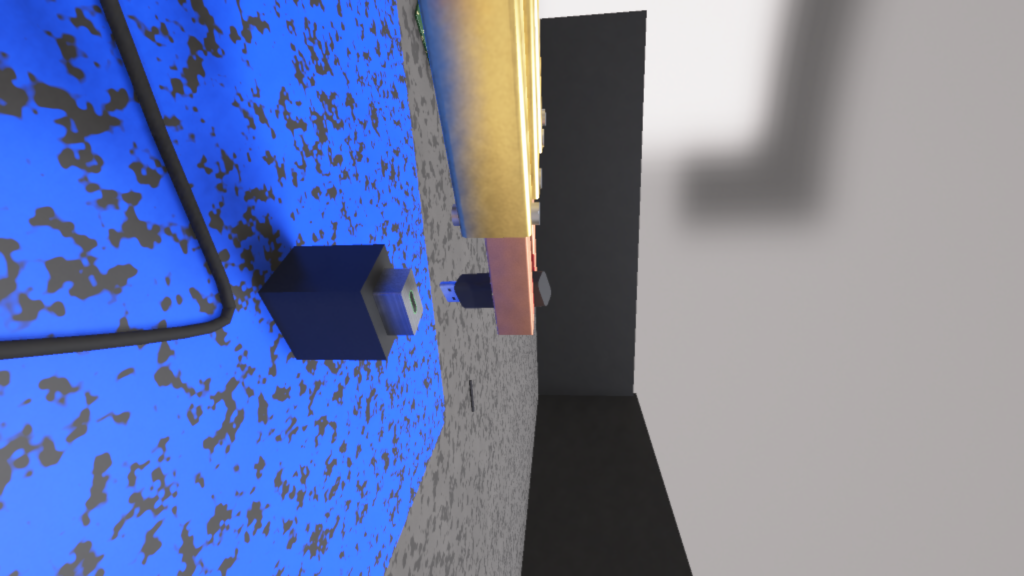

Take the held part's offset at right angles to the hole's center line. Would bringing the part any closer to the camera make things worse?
No

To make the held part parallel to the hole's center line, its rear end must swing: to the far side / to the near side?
Far side

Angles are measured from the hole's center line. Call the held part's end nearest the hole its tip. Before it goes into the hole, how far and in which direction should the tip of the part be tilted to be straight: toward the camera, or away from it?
19° toward the camera

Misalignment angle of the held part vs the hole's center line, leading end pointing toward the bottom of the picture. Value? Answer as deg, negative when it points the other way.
+1

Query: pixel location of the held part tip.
(444, 291)

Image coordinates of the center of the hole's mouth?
(413, 302)

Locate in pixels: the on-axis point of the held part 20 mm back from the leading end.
(497, 290)

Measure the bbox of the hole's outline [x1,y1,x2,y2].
[409, 291, 416, 312]

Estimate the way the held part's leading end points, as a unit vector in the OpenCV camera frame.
[-0.90, 0.03, 0.43]

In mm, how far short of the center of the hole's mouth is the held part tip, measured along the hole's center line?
10 mm

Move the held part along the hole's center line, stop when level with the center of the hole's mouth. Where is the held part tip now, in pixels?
(416, 292)

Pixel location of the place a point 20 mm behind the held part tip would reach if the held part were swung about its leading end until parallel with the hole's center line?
(504, 291)
